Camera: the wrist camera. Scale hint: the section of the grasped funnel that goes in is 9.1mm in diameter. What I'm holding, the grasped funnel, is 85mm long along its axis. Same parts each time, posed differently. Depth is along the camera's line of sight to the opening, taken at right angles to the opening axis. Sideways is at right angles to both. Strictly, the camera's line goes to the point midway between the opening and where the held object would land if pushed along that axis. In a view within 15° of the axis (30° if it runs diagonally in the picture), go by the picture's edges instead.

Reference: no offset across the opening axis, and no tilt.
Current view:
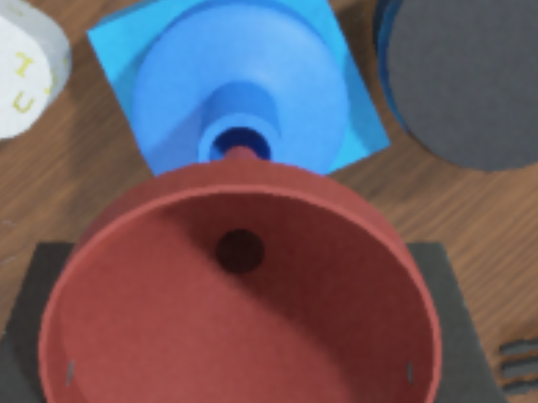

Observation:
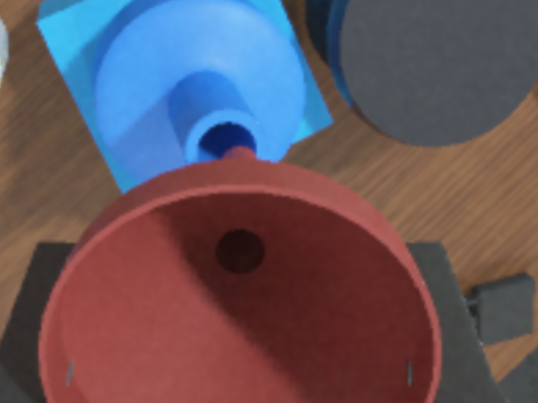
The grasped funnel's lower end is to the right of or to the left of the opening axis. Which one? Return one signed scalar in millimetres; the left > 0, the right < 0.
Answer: -1
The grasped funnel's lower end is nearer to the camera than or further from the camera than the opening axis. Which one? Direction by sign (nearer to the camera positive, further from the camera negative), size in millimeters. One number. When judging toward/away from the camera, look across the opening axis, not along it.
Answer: +1
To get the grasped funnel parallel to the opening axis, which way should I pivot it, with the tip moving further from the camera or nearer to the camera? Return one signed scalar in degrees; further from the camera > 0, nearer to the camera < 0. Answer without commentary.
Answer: -7.3

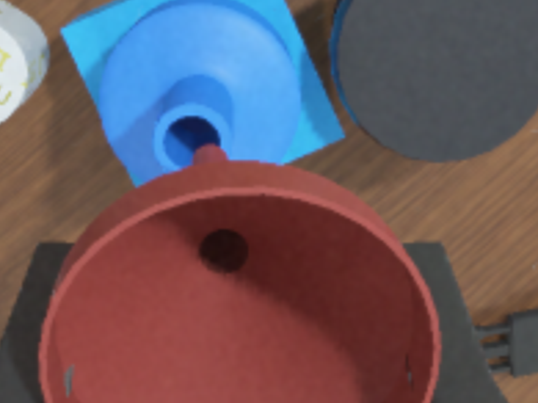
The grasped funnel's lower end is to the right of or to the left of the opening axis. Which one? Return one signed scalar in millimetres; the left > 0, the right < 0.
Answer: -4
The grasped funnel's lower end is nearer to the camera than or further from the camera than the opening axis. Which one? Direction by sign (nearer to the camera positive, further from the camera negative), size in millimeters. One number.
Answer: +3

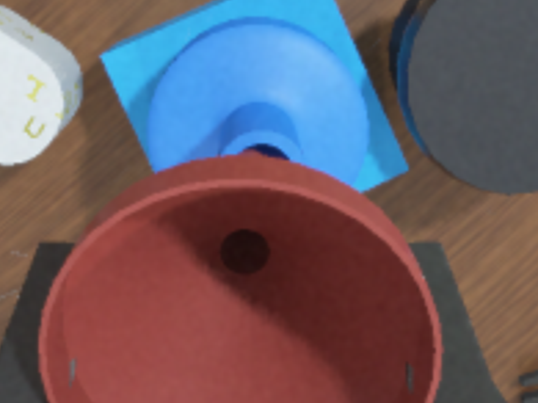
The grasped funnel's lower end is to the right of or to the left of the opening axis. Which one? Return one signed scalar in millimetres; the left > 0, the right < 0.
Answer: +3
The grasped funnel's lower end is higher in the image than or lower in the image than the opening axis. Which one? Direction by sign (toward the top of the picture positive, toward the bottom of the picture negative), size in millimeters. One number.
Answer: +2
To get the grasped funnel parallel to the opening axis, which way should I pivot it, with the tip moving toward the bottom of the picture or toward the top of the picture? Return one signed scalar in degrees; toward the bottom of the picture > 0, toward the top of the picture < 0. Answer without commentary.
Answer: +2.1

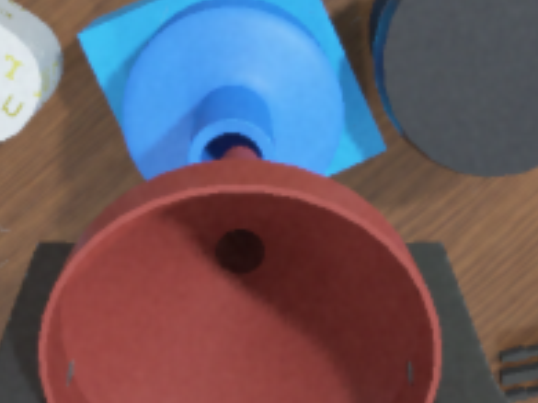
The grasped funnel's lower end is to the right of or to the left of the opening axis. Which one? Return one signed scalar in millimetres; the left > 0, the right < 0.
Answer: -2
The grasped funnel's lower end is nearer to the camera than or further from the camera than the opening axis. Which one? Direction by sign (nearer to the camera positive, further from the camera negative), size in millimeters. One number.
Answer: 0
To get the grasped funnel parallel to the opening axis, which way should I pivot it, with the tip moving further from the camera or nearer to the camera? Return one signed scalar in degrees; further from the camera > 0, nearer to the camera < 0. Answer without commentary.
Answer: 0.0

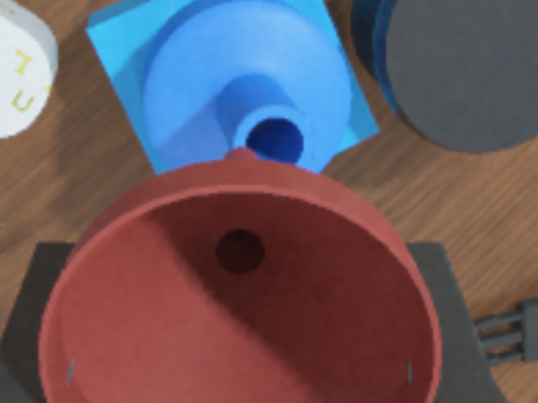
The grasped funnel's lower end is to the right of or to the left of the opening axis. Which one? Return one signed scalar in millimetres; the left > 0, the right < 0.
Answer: +8
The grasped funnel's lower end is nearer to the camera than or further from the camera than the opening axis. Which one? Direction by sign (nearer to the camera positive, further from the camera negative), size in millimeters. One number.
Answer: +4
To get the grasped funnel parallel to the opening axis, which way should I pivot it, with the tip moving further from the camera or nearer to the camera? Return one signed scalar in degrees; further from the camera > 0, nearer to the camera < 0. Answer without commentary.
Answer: -3.6

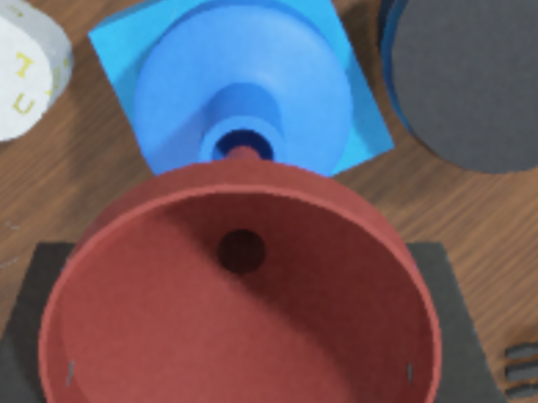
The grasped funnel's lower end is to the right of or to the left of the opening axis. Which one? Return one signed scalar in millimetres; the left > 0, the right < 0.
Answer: 0
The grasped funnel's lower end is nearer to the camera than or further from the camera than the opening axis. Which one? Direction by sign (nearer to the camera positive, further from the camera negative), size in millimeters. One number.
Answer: 0
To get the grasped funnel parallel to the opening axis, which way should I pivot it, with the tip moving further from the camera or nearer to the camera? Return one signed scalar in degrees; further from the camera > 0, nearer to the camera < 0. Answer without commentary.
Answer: 0.0

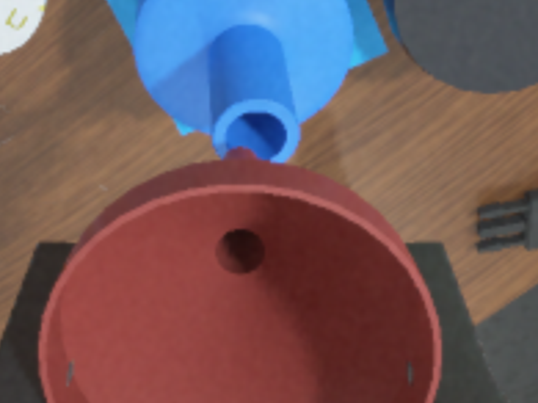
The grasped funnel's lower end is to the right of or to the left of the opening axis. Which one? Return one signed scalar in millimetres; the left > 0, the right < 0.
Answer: +4
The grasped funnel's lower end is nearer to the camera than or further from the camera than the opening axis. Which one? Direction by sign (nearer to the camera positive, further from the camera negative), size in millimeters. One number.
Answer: -1
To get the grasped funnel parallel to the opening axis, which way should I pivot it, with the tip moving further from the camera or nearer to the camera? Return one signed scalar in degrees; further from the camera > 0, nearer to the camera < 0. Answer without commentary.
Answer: -18.9
